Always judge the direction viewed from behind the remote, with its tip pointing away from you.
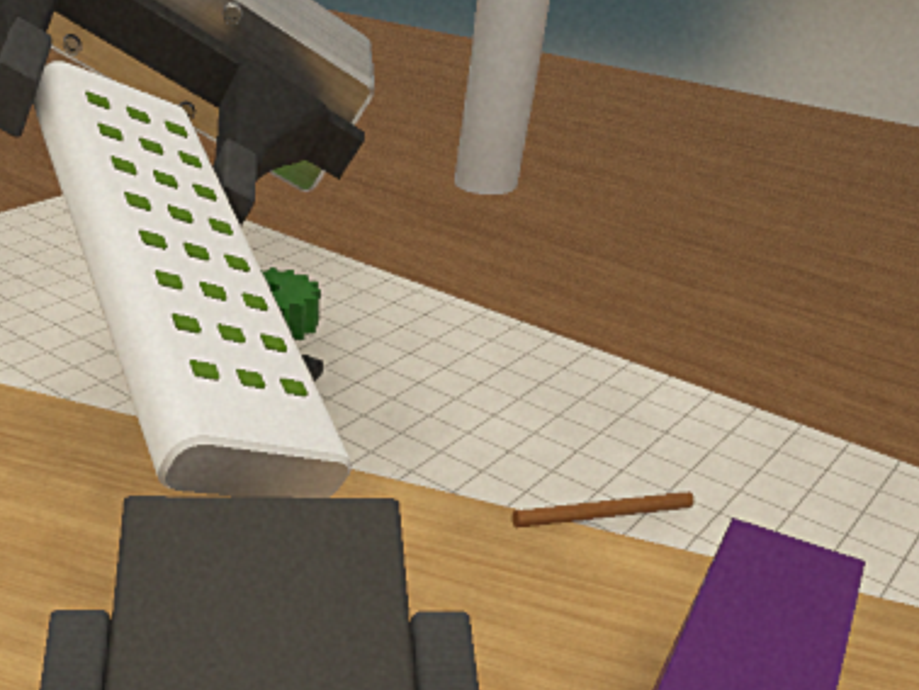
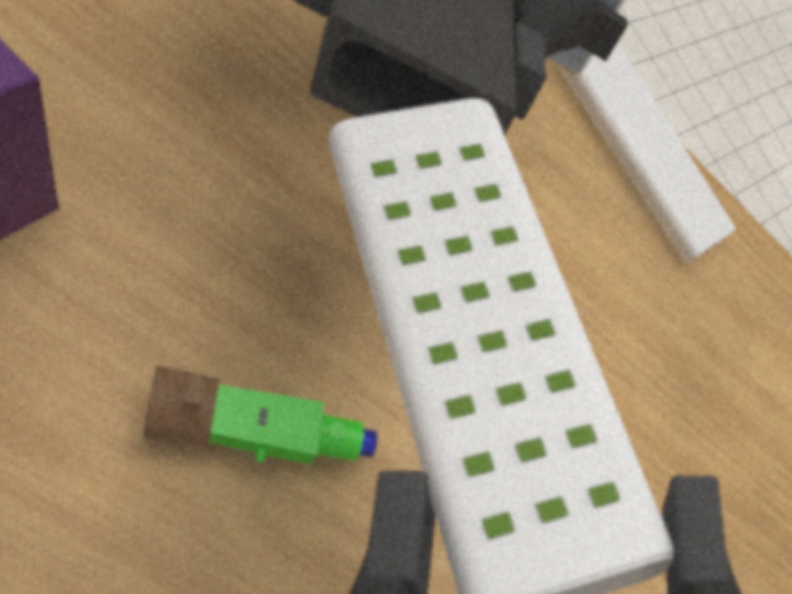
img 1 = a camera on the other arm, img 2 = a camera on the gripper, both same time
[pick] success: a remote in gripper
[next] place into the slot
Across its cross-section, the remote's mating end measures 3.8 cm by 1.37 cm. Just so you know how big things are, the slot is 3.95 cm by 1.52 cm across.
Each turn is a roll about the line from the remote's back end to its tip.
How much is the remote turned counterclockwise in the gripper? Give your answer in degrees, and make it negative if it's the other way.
-2
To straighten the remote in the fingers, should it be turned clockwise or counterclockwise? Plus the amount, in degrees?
2° counterclockwise
